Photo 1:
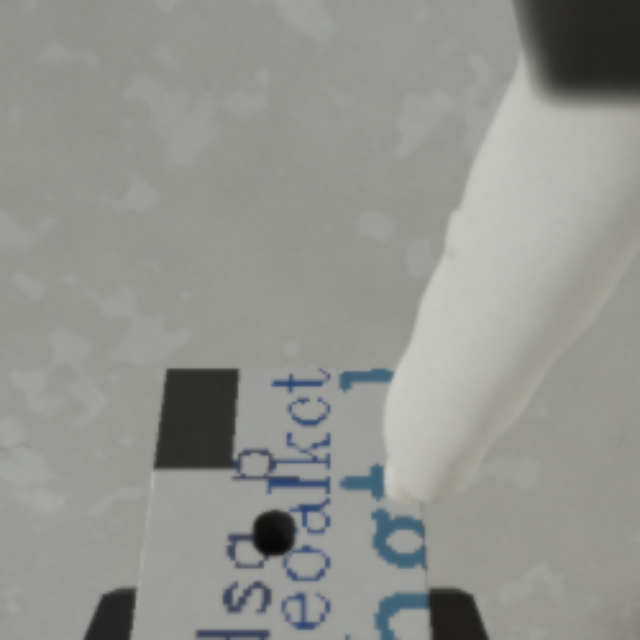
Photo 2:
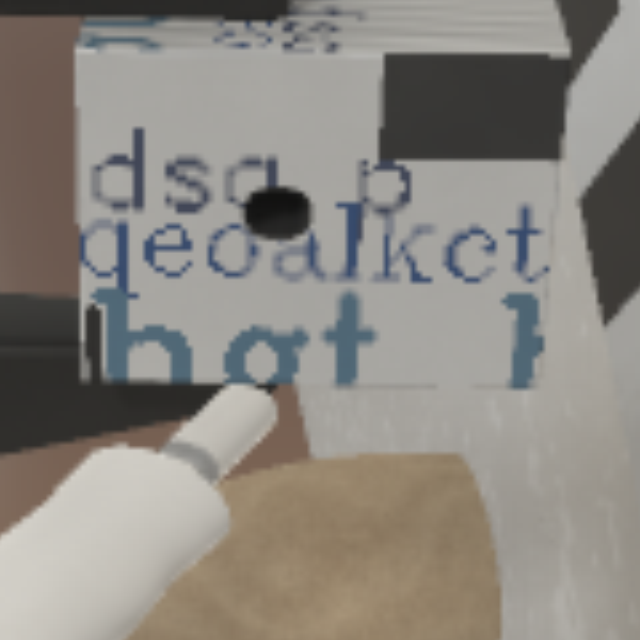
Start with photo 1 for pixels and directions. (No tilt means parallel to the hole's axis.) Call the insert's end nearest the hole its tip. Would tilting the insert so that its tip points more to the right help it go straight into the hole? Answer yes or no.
yes

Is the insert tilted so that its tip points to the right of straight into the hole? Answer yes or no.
no

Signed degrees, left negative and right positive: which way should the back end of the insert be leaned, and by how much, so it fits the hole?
-5°

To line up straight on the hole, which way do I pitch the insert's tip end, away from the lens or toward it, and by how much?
Toward the lens, 24°

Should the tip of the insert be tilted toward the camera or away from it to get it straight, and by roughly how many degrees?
Toward the camera, 24°

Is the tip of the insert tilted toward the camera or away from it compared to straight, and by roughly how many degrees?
Away from the camera, 24°

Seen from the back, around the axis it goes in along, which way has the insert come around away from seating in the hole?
Clockwise

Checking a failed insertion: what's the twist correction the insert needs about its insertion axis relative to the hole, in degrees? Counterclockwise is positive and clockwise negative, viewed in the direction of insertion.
6°

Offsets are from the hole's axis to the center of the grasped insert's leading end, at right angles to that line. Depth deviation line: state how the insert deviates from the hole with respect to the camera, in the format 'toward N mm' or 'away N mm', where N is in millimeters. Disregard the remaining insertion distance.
toward 1 mm

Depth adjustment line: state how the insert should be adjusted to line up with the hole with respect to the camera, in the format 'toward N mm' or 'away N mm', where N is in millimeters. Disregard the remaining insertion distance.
away 1 mm

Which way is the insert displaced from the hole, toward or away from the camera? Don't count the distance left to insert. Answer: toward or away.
toward

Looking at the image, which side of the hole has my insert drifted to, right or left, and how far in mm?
Right, 10 mm

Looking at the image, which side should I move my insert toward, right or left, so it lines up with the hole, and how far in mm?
Left, 10 mm
